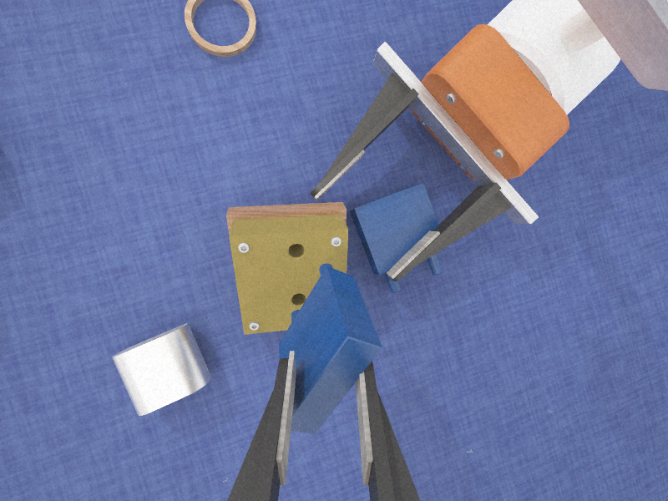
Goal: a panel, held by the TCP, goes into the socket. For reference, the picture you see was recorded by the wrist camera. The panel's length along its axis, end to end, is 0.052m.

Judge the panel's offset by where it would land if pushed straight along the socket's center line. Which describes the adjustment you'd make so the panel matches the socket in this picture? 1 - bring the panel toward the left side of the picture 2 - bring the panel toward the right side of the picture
1

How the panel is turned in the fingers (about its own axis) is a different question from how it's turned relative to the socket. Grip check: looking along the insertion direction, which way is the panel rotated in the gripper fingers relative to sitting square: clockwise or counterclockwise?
Clockwise

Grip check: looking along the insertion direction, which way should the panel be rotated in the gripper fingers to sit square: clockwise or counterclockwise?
Counterclockwise

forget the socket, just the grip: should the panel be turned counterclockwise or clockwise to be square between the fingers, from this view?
counterclockwise

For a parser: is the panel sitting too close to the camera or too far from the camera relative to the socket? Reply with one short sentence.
It is too far from the camera.

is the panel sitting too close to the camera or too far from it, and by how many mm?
too far from the camera, 3.3 mm

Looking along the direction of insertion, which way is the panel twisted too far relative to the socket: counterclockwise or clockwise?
clockwise
